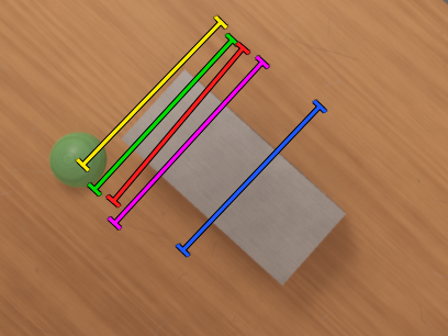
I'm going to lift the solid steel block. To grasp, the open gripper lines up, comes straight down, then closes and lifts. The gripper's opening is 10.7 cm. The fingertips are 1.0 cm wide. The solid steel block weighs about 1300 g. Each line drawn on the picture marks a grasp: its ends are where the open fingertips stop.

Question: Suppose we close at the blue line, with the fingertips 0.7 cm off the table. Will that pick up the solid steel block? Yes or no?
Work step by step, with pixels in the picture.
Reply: Open fingertips: [182, 250] and [319, 106]
Way in: clear.
The fingers overlap it by 2.6 cm from their tips.
Width at the pads: 4.7 cm
Once gripped, the pads press on it head-on.
Weight: about 1300 g
Center of mass: [237, 176], 0.5 cm horizontally from the middle of where it's gripped
The pads can hold that.
Answer: Yes
